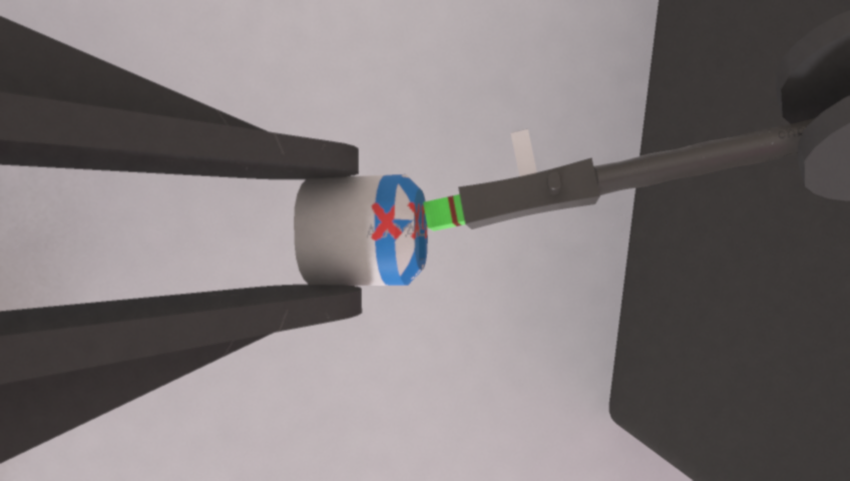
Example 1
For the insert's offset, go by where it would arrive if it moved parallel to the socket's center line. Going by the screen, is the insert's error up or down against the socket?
The error is up on the screen.
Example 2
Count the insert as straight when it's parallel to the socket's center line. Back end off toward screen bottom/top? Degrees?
Toward screen top, 10°
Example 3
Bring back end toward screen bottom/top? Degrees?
Toward screen bottom, 10°
